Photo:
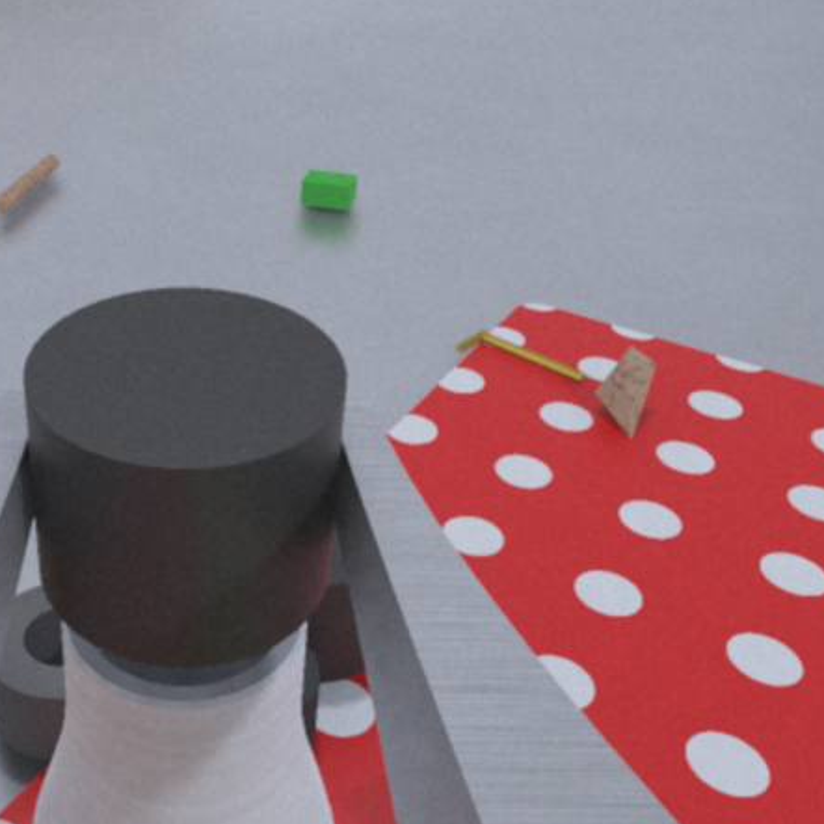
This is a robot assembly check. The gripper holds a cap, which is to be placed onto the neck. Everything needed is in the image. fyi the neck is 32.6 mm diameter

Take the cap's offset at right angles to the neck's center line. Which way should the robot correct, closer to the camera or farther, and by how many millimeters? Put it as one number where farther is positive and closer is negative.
-2.2 mm
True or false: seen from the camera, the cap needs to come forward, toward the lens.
True
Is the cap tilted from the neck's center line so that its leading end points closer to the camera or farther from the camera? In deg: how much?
2 degrees farther
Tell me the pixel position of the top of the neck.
(184, 607)
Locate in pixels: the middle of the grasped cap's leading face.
(184, 554)
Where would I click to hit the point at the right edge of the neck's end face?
(301, 608)
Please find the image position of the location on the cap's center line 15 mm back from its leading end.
(184, 464)
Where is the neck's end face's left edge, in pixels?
(66, 607)
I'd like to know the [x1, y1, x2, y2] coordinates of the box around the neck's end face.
[66, 531, 301, 700]
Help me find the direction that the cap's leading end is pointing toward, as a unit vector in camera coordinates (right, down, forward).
[0.00, 0.87, 0.49]
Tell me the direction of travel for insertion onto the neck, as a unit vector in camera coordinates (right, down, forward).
[0.00, 0.89, 0.45]
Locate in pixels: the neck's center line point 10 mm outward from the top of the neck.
(184, 548)
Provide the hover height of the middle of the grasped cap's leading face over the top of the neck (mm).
7.2
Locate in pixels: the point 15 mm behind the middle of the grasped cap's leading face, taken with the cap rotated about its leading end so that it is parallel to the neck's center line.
(184, 460)
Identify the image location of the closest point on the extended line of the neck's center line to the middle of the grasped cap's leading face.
(184, 565)
